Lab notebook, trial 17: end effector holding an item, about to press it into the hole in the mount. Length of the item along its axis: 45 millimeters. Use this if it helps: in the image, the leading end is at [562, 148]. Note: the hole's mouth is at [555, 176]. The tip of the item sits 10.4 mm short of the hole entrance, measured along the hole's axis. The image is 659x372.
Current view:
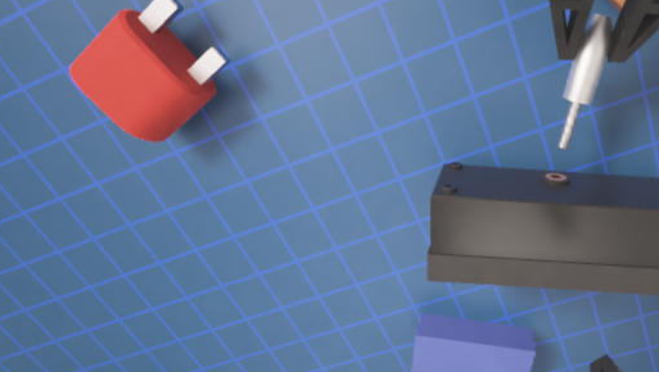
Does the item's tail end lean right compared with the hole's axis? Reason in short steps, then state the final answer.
Leading end at [562, 148]
30 mm back along its center line: [587, 64]
If it were straight, that would be at [574, 62]
The difference has a component of 13.5 px right
At about 2.95 px/mm, that's 13.5 / 2.95 = 4.6 mm
Its tail end leans asin(4.6 / 30) = 9° that way, so its leading end points left
So: Yes
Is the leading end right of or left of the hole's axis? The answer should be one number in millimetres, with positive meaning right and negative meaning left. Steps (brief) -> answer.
Leading end at [562, 148], hole at [555, 176]
Gap along the axis ≈ 10.4 mm
Pushed straight in, it lands at [558, 174]
Its miss has a component of 2.5 px right
Scale that way ≈ 2.63 px/mm
Offset = 2.5 / 2.63 = 1.0 mm
So: 1.0
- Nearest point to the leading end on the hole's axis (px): [559, 149]
